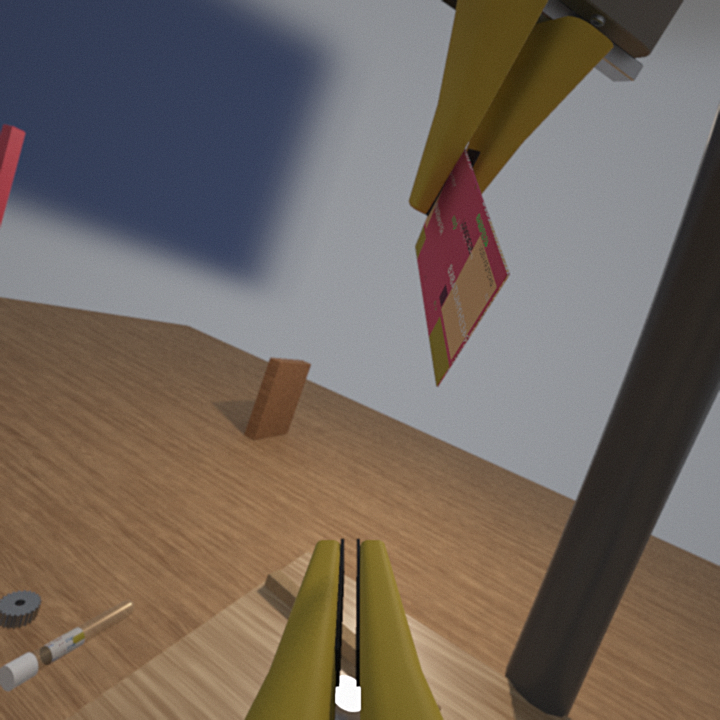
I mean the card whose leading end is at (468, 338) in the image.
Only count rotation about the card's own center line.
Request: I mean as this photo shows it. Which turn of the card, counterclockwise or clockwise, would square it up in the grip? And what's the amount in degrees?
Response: 13 degrees clockwise
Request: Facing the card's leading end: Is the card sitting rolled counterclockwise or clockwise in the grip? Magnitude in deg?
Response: 13 degrees counterclockwise
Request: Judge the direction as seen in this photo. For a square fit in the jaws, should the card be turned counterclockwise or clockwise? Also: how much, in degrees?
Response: 13 degrees clockwise
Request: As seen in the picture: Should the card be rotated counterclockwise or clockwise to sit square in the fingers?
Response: Clockwise
